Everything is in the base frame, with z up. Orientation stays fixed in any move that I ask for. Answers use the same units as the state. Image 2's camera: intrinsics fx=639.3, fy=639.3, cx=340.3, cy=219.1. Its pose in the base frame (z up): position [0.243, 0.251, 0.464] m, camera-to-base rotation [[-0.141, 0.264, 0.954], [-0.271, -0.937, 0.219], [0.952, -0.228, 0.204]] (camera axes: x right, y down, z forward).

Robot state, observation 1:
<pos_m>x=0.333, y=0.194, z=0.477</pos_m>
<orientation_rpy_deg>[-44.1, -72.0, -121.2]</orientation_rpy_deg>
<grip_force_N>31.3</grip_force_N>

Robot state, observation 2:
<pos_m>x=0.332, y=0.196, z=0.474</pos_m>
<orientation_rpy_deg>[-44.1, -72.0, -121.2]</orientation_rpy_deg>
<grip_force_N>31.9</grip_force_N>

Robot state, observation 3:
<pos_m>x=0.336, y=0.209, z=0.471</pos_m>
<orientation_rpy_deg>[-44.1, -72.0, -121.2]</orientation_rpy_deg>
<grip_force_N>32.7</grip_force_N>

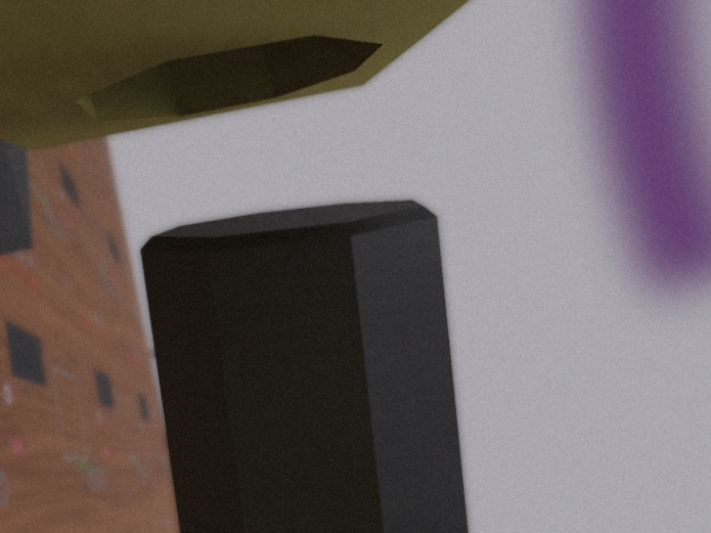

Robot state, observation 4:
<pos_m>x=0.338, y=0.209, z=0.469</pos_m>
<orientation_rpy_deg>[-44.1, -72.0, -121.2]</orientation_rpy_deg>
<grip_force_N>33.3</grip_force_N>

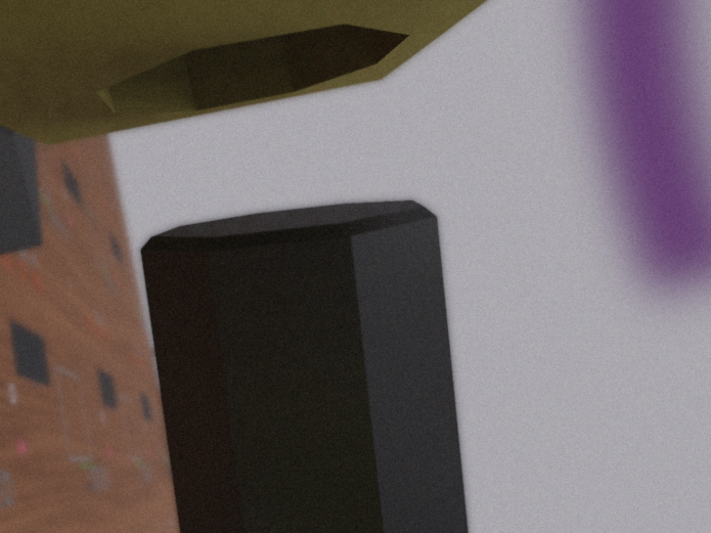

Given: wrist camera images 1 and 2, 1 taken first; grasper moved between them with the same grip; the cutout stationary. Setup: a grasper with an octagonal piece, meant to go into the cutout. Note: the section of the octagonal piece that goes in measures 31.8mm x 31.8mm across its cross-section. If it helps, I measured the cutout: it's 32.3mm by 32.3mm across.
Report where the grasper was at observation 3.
x=0.336, y=0.209, z=0.471
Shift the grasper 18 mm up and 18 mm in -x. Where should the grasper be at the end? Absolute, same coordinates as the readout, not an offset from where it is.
x=0.320, y=0.209, z=0.487
